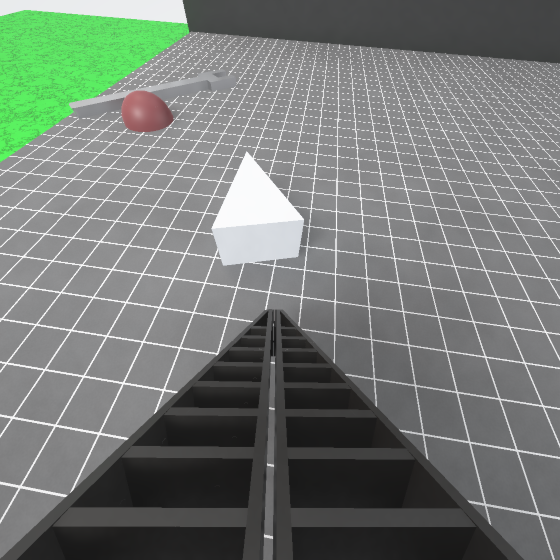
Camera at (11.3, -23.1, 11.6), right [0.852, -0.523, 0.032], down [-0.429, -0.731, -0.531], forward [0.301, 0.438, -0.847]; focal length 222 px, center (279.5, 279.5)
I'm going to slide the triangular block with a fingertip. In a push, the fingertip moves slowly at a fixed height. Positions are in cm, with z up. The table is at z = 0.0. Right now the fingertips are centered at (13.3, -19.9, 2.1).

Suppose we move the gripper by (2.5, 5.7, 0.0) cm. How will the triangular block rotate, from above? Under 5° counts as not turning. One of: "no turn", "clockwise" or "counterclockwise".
no turn
